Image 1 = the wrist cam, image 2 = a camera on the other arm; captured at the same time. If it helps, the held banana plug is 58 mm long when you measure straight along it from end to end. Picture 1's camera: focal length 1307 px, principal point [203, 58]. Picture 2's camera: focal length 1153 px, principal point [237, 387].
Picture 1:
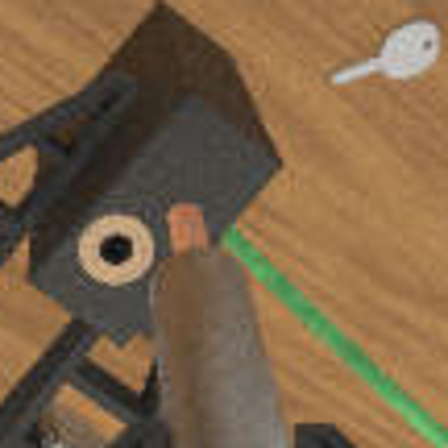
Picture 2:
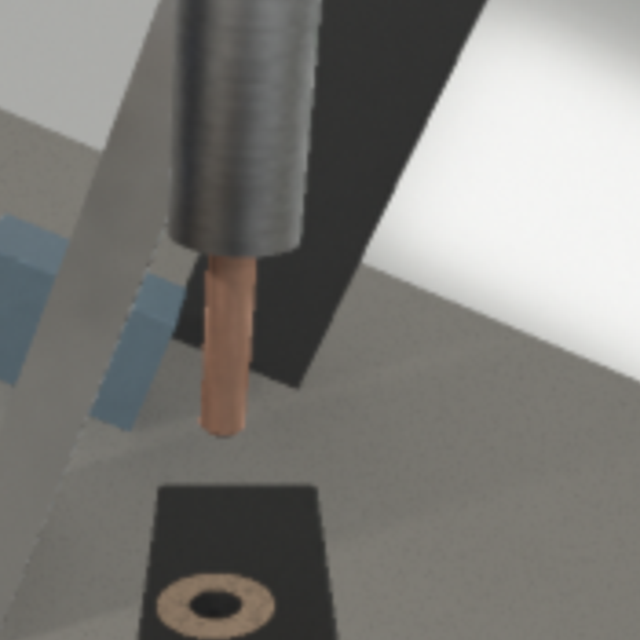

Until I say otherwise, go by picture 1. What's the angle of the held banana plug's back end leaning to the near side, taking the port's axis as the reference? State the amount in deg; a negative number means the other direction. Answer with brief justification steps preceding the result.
If it were straight, the held banana plug would be seen about 22° from end-on
It's seen about 27° from end-on
Its back end leans 27 - 22 = 5° to the far side, so its tip points to the near side
So: -5
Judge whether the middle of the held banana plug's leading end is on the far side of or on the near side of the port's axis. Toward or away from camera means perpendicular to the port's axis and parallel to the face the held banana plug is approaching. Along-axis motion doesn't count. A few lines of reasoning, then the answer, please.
Picture 1: tip at [184, 215], port at [116, 249]
Picture 2: tip at [222, 429], port at [215, 604]
Let g be the gap along the axis, d the offset away from picture 1's camera, and s the offset to the right in picture 1
s ≈ 9.1 mm
In picture 1 it looks -3.2 mm out along the axis: 0.39 g + 0.92 d - 0.06 s = -3.2
In picture 2 it looks 15.2 mm out along the axis: 0.84 g - 0.37 d + 0.4 s = 15.2
Solving: g = 10.5 mm, d = -7.3 mm
So: Near side
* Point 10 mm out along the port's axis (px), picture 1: [119, 281]
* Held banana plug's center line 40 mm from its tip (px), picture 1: [222, 412]
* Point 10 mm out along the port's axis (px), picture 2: [214, 496]
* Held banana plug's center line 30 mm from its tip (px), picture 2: [242, 85]
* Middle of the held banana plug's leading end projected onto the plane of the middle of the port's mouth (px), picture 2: [222, 534]
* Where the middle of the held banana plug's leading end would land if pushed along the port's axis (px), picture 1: [177, 184]
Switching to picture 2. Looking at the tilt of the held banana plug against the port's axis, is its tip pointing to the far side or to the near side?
Far side
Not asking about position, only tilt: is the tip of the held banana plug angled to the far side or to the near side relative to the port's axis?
Far side
